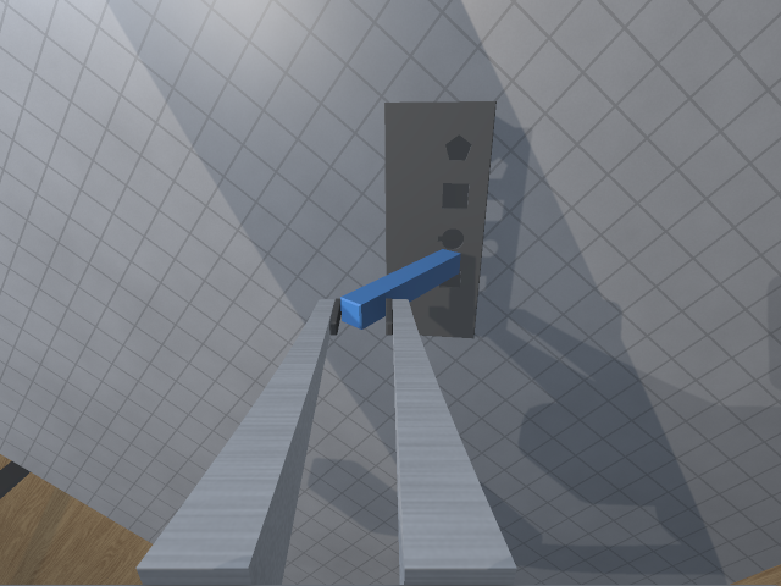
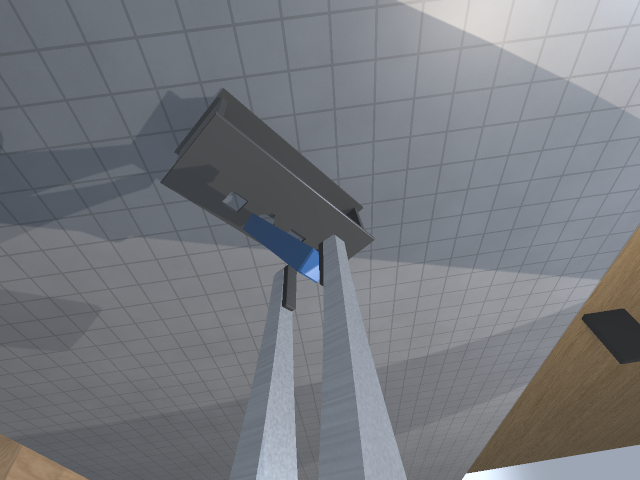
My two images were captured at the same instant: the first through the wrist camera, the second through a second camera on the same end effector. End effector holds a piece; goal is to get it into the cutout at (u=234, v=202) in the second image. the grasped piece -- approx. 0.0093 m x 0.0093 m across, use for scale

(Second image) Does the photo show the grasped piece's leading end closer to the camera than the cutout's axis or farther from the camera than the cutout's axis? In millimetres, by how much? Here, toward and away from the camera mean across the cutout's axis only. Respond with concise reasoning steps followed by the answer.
The second image: tip at x=254, y=225, cutout at x=234, y=202
The first image: tip at x=451, y=260, cutout at x=450, y=278
Let g be the gap along the axis, d the offset away from the second image's camera, and s the offset to the right in the second image
s ≈ 10.5 mm
In the second image it looks 10.2 mm out along the axis: 0.57 g + 0.82 d - 0.04 s = 10.2
In the first image it looks -8.1 mm out along the axis: 0.39 g - 0.45 d - 0.8 s = -8.1
Solving: g = 8.7 mm, d = 6.9 mm
=> 6.9 mm farther
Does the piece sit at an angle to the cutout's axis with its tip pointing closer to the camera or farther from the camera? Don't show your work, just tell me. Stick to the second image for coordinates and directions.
Farther
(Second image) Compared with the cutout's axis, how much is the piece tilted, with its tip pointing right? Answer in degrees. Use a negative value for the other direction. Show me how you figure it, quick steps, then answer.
Tip at x=254, y=225
50 mm back along its center line: x=296, y=253
If it were straight, that would be at x=251, y=305
The difference has a component of 39.1 px right
At about 2.64 px/mm, that's 39.1 / 2.64 = 14.8 mm
Its tail end leans asin(14.8 / 50) = 17° that way, so its tip points left
=> -17
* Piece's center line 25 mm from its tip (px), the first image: x=419, y=277
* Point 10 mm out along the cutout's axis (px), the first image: x=450, y=287
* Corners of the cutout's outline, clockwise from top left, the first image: x=440, y=269, x=461, y=269, x=459, y=288, x=439, y=287
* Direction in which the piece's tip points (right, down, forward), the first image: [0.63, -0.32, 0.70]
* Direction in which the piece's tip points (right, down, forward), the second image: [-0.47, -0.24, 0.85]
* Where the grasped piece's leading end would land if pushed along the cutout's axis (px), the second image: x=255, y=214
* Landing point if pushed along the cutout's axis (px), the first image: x=451, y=254
